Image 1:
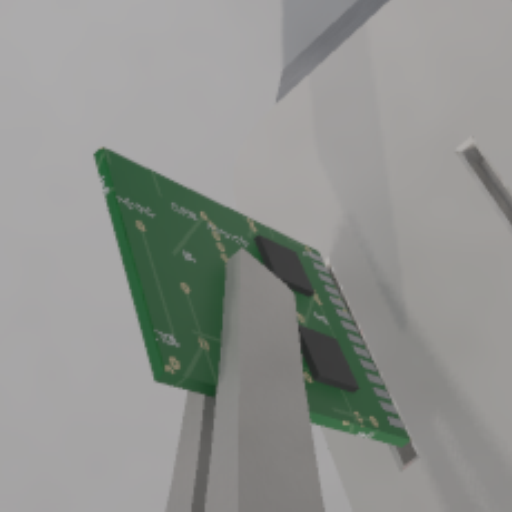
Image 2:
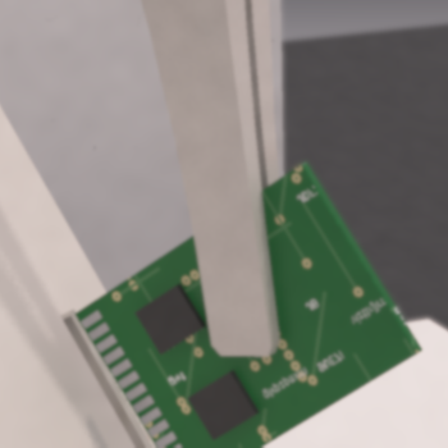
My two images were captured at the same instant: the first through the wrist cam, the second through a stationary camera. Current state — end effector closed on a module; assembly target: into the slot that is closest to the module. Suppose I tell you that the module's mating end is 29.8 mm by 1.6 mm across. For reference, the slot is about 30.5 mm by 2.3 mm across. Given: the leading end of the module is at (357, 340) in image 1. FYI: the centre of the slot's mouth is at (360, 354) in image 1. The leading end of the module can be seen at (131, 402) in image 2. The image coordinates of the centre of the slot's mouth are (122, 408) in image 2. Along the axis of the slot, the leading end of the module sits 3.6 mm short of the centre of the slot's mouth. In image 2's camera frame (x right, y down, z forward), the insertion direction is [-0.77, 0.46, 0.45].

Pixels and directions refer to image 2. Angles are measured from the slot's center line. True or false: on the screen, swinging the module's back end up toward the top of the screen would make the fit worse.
True
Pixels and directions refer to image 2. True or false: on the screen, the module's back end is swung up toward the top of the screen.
True
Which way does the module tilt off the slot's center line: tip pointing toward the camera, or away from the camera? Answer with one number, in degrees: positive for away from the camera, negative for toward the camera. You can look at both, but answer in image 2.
1.2
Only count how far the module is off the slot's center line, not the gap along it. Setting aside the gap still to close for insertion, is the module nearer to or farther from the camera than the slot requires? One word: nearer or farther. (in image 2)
nearer
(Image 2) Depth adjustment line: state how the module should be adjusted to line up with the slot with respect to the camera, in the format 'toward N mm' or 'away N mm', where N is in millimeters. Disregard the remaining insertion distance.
away 2 mm
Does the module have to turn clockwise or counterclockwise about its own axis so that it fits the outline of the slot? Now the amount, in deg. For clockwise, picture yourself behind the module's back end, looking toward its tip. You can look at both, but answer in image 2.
Clockwise, 1.0°
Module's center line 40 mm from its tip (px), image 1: (161, 263)
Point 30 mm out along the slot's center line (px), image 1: (221, 301)
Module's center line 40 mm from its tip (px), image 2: (332, 276)
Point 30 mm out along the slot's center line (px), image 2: (274, 320)
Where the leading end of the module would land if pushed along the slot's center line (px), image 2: (114, 412)
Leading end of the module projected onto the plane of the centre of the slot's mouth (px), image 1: (371, 346)
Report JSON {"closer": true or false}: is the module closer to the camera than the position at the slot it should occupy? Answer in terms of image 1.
{"closer": true}
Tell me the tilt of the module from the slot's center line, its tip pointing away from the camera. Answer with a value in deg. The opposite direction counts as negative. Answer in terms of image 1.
1.9
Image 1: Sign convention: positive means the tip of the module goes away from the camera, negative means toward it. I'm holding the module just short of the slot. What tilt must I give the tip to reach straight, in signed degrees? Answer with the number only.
-1.9
